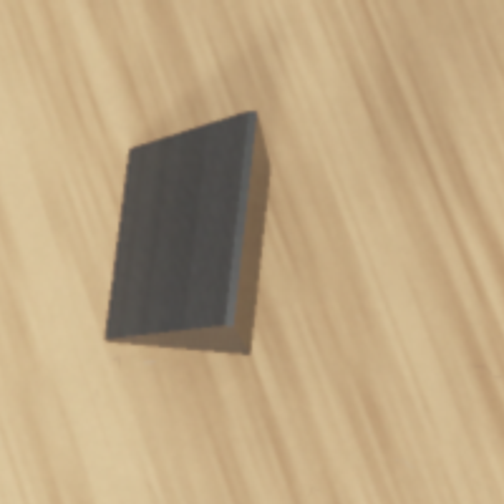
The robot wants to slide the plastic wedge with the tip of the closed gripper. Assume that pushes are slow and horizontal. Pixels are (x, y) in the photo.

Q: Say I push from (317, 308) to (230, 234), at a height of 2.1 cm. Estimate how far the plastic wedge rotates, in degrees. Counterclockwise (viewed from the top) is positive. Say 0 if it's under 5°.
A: 0
